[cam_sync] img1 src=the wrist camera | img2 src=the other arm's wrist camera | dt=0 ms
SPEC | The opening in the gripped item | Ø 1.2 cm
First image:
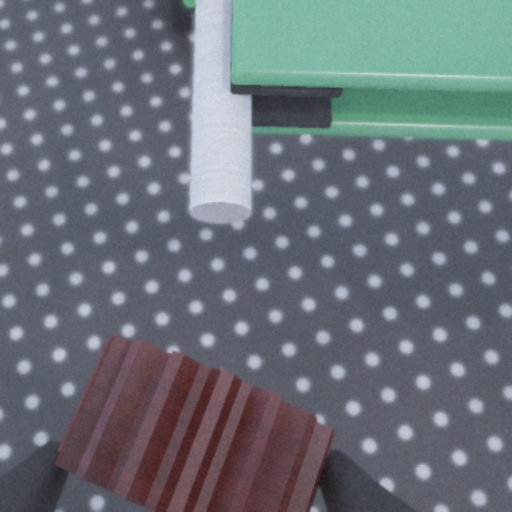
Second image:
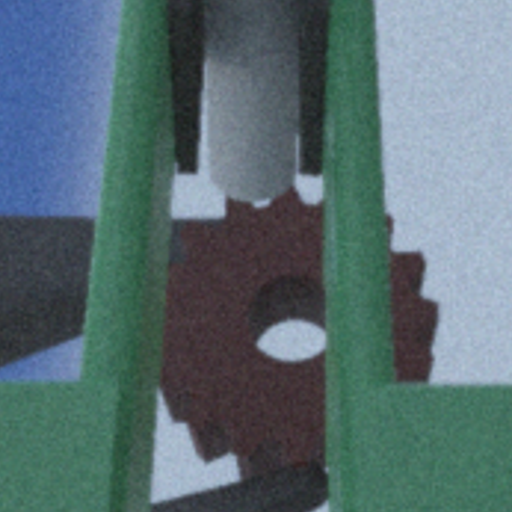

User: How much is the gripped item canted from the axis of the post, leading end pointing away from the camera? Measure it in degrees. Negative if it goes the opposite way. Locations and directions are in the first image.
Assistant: -2
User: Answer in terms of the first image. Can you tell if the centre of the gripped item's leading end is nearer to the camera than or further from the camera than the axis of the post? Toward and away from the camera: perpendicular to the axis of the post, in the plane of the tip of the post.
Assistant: Further
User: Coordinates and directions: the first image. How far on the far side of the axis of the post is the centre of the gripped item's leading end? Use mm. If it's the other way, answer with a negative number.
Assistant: 5
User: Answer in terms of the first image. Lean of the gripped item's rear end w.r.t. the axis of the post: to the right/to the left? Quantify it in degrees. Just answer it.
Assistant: Left, 21 degrees
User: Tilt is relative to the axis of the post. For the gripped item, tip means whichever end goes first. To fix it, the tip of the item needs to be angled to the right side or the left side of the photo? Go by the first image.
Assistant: It needs to be angled to the left side.
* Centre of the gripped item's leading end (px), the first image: [218, 386]
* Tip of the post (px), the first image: [220, 213]
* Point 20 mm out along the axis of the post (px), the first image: [218, 332]
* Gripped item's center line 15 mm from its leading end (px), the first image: [182, 480]
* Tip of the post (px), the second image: [252, 169]
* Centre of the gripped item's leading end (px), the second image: [292, 316]
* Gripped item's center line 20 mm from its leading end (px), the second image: [294, 359]
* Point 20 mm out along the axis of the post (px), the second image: [253, 278]
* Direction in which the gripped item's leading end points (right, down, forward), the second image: [0.03, -0.36, -0.93]
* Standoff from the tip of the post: 28 mm
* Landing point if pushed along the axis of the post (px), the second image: [296, 171]
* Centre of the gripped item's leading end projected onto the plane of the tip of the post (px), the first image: [221, 223]
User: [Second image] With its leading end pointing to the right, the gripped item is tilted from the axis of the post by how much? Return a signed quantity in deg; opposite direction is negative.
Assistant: -2
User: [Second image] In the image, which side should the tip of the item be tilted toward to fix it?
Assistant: Right
